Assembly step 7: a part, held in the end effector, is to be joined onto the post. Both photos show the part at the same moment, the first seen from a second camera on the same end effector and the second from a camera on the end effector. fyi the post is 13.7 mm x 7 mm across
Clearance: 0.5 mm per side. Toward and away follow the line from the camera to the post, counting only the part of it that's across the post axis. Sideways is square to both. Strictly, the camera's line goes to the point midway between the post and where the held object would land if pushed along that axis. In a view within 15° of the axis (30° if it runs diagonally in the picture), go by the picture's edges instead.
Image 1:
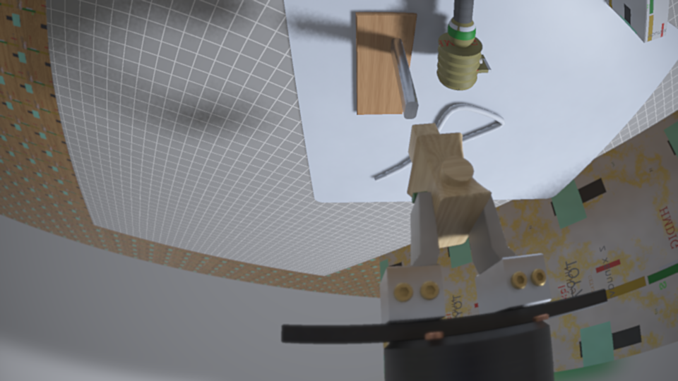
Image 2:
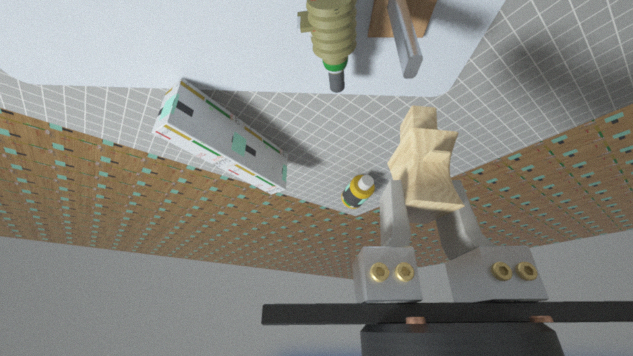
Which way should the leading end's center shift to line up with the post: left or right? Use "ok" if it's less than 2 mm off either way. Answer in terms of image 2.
Right
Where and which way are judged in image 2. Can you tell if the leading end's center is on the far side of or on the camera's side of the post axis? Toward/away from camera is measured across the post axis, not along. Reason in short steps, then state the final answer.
Image 2: leading end at (417, 117), post at (412, 67)
Image 1: leading end at (421, 137), post at (411, 110)
Let g be the gap along the axis, d the offset away from image 2's camera, and s the offset to the right in image 2
s ≈ -3.5 mm
In image 2 it looks 21.9 mm out along the axis: 0.67 g + 0.74 d + 0.01 s = 21.9
In image 1 it looks 13.2 mm out along the axis: 0.74 g - 0.66 d + 0.14 s = 13.2
Solving: g = 24.9 mm, d = 7.1 mm
Final answer: Far side
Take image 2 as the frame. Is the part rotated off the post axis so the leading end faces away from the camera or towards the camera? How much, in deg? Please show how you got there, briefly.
If it were straight, the part would be seen about 51° from end-on
It's seen about 57° from end-on
Its tail end leans 57 - 51 = 6° away from the camera, so its leading end points towards the camera
Final answer: Towards, 6°
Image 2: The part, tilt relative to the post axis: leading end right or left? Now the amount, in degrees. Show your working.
Leading end at (417, 117)
30 mm back along its center line: (418, 176)
If it were straight, that would be at (430, 171)
The difference has a component of 12.7 px left
At about 2.51 px/mm, that's 12.7 / 2.51 = 5.1 mm
Its tail end leans asin(5.1 / 30) = 10° that way, so its leading end points right
Final answer: Right, 10°
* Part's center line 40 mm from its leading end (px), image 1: (449, 209)
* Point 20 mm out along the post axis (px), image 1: (417, 140)
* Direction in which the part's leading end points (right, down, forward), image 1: [-0.11, -0.79, 0.61]
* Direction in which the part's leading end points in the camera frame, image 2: [0.10, -0.94, 0.33]
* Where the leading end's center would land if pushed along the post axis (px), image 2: (408, 80)
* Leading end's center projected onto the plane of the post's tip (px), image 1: (412, 100)
